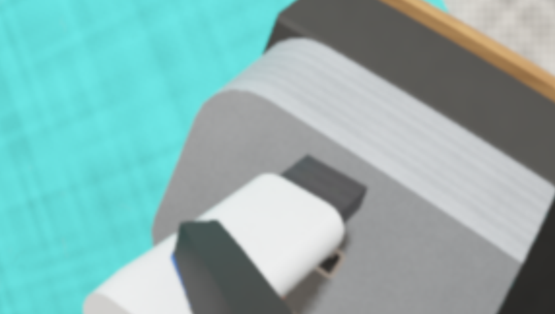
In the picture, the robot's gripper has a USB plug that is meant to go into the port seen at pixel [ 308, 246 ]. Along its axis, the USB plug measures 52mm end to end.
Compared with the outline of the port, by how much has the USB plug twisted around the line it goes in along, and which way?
Anticlockwise, 9°.
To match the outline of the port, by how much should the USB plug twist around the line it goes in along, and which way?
Clockwise, 9°.
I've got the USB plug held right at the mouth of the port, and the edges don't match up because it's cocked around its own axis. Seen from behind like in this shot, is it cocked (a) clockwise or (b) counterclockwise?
b
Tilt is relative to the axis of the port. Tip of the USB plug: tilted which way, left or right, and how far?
6° to the right
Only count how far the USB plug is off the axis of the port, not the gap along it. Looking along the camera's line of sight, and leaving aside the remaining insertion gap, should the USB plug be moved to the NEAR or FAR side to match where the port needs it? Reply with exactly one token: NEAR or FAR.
FAR
